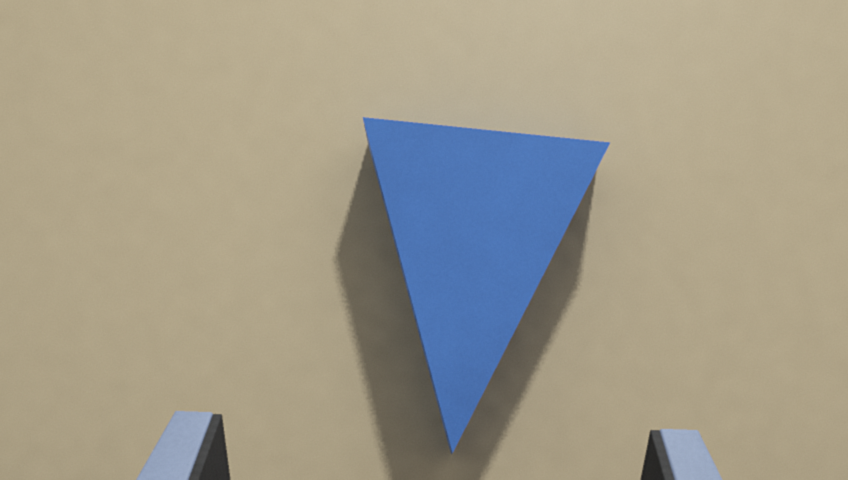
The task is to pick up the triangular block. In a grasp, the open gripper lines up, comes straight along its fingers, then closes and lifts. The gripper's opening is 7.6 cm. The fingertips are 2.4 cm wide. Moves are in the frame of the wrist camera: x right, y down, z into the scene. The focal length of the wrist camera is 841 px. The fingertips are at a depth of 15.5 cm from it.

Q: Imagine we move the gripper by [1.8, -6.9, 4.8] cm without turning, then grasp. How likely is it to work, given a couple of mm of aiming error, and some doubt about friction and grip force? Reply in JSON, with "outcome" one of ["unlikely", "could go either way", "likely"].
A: {"outcome": "unlikely"}
